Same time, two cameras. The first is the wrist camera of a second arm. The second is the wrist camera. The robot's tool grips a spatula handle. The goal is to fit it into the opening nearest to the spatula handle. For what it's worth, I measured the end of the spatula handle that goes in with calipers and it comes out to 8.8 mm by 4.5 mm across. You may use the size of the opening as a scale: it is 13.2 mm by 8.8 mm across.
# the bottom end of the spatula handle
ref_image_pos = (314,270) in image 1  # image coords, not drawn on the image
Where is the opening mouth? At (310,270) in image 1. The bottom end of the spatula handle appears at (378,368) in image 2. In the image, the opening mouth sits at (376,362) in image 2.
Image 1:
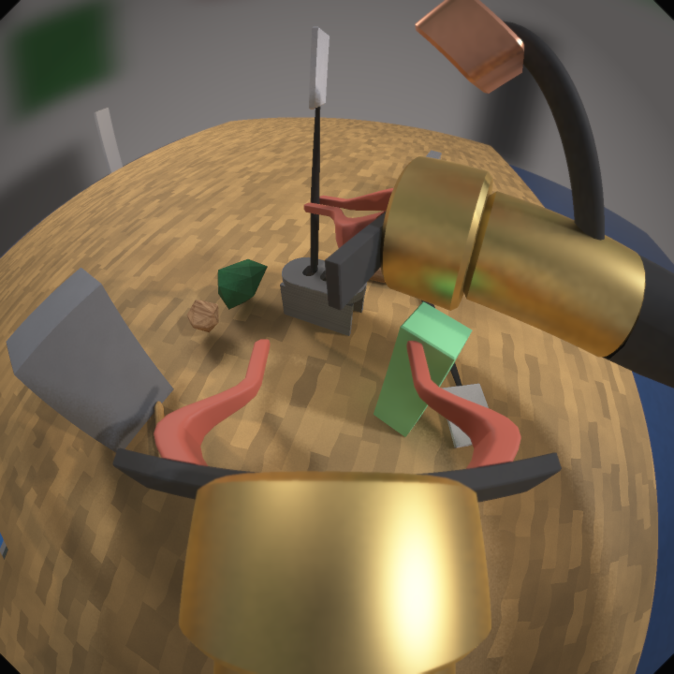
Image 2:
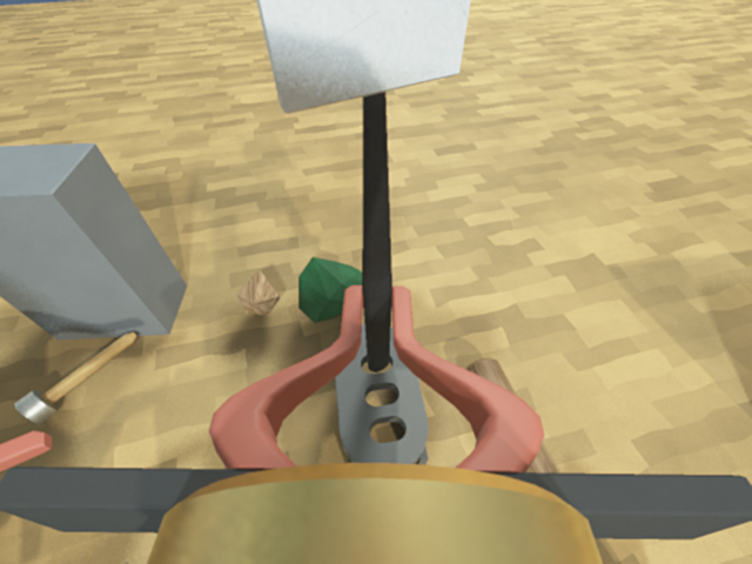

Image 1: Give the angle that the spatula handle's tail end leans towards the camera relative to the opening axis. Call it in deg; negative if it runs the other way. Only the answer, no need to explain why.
+2

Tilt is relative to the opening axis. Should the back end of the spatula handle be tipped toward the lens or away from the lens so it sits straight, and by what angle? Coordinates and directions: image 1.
Away from the lens, 2°

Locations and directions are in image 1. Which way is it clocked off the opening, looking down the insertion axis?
Counterclockwise

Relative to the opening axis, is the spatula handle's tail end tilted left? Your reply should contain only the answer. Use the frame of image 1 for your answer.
no

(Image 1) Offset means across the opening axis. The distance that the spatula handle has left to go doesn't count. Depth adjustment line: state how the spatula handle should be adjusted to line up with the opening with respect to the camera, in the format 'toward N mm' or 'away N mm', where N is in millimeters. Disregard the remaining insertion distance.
away 1.0 mm

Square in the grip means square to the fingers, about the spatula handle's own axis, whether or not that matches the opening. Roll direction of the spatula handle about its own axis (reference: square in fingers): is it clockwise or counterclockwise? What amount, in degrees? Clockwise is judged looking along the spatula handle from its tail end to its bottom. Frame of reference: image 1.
counterclockwise, 25°

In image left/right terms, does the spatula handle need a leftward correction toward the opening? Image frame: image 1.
Yes

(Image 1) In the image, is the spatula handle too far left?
No

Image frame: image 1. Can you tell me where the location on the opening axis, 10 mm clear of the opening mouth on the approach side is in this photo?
(310,258)

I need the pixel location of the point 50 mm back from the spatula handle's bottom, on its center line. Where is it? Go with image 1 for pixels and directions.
(315,203)

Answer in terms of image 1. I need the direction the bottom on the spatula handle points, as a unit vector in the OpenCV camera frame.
[-0.06, 0.62, 0.79]

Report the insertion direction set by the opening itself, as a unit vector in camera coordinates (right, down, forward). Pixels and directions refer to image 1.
[-0.03, 0.64, 0.77]

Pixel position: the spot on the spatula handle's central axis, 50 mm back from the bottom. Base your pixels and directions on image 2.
(377,294)

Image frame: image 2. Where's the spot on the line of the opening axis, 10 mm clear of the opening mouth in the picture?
(376,350)

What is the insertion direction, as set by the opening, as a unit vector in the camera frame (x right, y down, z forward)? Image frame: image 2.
[0.00, 0.64, 0.77]

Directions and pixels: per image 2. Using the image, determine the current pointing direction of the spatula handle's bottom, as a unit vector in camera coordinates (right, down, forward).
[0.01, 0.61, 0.79]

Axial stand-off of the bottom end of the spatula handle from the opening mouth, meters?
0.0006 m

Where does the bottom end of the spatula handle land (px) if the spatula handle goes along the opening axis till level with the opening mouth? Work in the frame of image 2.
(378,368)

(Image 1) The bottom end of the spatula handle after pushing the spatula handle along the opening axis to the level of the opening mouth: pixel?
(314,271)

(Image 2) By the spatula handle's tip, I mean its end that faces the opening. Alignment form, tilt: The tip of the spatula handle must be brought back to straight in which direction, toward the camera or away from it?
The tip must be brought back 2° toward the camera.

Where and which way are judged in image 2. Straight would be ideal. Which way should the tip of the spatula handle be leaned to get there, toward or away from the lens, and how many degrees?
Toward the lens, 2°
